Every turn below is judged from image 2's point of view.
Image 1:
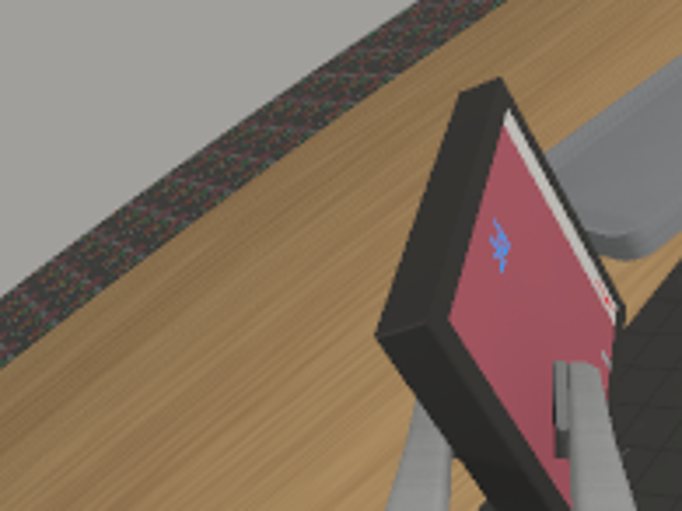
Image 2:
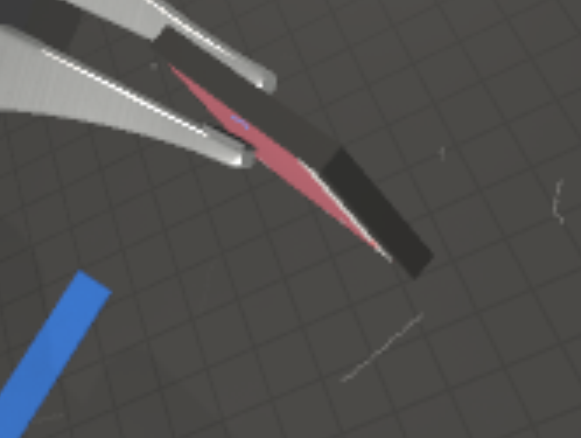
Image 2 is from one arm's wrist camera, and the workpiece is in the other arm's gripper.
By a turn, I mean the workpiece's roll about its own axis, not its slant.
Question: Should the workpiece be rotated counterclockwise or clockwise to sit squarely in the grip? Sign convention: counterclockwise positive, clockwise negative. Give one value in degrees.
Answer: +27

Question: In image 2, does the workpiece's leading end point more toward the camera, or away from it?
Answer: toward

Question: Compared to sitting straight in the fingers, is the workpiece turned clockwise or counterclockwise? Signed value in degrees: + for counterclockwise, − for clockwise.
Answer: -27
